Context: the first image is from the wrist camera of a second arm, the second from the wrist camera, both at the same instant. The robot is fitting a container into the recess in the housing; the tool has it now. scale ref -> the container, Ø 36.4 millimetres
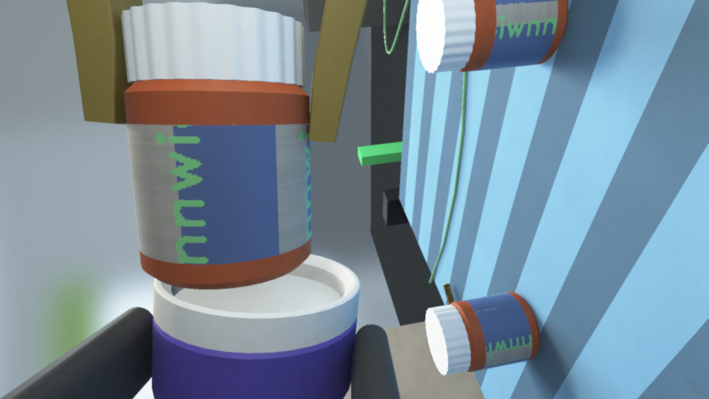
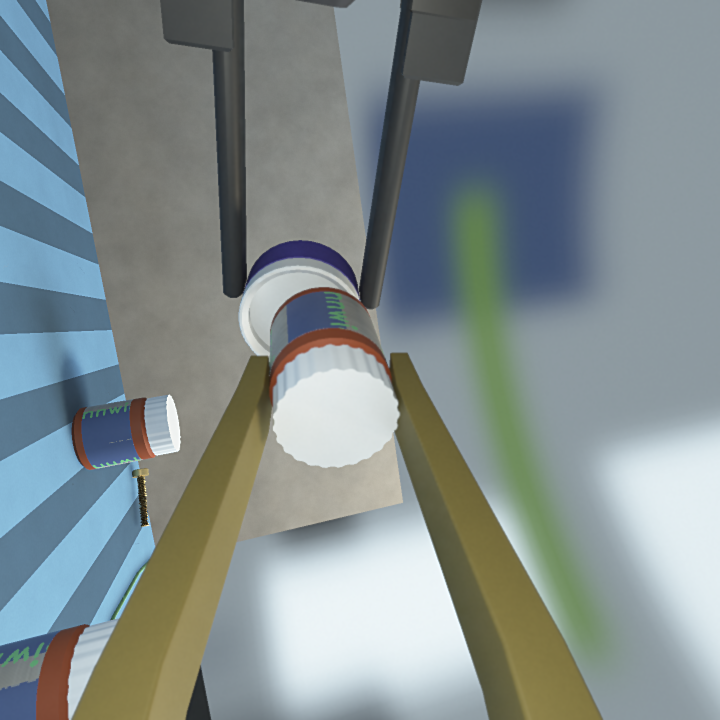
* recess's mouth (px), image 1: (262, 274)
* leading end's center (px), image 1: (231, 260)
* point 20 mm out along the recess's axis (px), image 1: (267, 186)
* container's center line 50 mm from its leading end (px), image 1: (218, 25)
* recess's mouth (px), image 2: (300, 323)
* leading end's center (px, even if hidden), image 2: (321, 331)
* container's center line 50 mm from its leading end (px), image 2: (337, 420)
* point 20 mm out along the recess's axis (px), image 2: (298, 355)
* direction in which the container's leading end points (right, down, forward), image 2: [-0.15, -0.54, 0.83]
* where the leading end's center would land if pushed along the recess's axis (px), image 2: (321, 328)
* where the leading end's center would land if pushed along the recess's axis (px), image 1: (230, 269)

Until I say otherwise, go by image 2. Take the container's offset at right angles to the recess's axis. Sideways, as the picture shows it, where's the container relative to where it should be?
Too far right

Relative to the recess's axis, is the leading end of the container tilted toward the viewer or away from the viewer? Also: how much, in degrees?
away, 3°

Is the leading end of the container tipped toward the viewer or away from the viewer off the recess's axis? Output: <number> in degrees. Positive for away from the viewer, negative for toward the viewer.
3

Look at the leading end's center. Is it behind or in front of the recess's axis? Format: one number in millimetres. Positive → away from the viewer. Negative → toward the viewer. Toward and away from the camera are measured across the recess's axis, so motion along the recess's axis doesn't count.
1.8

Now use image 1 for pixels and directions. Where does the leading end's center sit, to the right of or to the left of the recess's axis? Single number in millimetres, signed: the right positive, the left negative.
-7.0

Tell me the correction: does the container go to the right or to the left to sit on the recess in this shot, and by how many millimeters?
To the right, 7.0 millimeters
